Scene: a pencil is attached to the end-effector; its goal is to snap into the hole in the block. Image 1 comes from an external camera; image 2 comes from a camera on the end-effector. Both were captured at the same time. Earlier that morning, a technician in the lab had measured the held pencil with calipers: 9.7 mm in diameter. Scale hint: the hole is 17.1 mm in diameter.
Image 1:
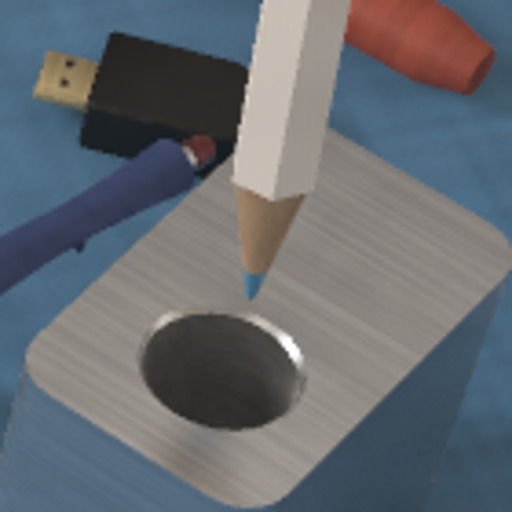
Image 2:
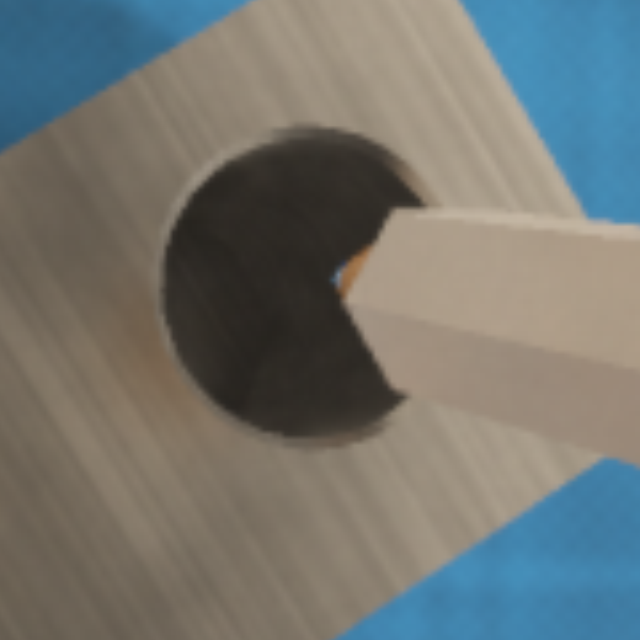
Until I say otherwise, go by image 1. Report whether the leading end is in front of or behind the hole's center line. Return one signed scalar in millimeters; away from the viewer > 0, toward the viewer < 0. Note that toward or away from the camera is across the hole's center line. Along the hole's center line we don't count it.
1.0
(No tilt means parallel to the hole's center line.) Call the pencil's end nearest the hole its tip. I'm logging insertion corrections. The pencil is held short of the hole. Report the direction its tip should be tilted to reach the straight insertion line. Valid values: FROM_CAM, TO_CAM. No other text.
FROM_CAM
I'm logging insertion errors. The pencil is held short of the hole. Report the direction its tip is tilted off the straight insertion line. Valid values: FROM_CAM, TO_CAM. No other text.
TO_CAM
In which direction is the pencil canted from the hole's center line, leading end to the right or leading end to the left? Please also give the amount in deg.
right, 5°
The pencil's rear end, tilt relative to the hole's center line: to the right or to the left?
left
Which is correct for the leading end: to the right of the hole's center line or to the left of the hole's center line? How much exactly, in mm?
right, 0.7 mm
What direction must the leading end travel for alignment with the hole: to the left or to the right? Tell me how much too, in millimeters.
left, 0.7 mm
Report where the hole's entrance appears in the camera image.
[222, 367]
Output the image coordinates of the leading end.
[250, 296]
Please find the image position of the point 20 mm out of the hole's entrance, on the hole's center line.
[259, 241]
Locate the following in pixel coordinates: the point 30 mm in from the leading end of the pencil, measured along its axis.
[292, 74]
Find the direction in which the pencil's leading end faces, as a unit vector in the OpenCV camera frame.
[0.00, 0.71, 0.71]
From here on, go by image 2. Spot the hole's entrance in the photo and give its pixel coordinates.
[311, 287]
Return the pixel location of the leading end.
[342, 279]
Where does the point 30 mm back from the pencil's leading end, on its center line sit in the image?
[533, 318]
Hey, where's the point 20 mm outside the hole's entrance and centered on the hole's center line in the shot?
[415, 259]
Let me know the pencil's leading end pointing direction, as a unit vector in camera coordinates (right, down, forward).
[-0.27, -0.12, 0.96]
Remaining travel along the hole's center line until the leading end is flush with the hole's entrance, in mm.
10.7 mm
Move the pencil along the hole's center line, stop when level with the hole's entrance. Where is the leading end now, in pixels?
[291, 293]
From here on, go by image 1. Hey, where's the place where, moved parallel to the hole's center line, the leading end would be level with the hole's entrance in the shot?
[230, 363]
